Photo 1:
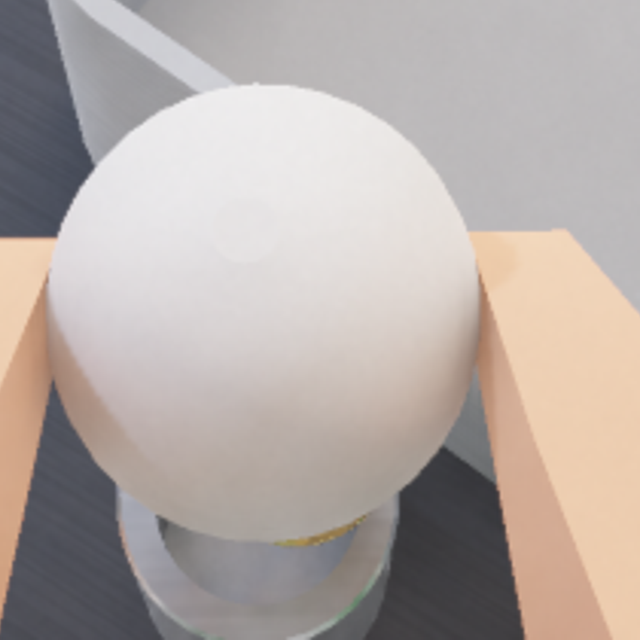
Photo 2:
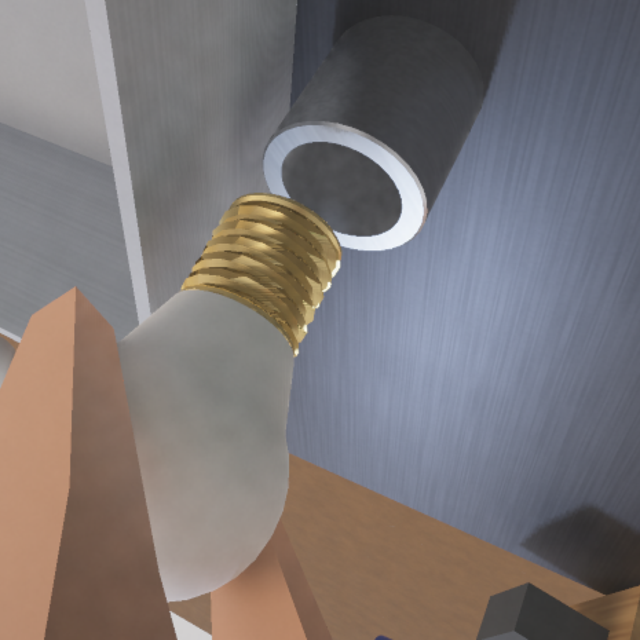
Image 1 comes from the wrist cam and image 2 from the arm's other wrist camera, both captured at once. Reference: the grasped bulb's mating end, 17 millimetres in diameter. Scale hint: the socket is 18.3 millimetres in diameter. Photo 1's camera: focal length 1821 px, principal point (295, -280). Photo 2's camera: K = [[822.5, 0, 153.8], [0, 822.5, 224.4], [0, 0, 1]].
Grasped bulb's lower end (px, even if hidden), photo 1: (297, 441)
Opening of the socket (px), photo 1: (258, 490)
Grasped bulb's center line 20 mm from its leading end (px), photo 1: (280, 371)
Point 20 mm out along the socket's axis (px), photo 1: (252, 430)
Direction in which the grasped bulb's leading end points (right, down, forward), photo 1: [0.06, 0.58, 0.81]
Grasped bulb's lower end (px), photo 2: (285, 232)
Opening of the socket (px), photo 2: (339, 191)
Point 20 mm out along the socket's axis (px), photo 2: (278, 294)
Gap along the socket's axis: 12.0 mm
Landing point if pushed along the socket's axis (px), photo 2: (321, 174)
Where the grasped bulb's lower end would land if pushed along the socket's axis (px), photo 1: (298, 477)

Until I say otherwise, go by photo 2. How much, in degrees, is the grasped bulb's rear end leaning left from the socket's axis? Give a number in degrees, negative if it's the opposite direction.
-3

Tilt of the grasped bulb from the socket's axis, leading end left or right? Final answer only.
Left

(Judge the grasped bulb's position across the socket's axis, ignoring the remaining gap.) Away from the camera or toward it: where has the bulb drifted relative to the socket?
Toward it

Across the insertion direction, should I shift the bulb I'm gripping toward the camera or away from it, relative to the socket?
I should shift it away from the camera.

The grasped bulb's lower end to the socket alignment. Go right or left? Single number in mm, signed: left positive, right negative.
-3.4

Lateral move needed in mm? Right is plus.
3.4 mm

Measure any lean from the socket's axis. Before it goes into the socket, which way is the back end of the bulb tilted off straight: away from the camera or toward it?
The back end is tilted 2° away from the camera.

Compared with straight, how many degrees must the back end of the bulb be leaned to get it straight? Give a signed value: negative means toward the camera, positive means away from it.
-2°
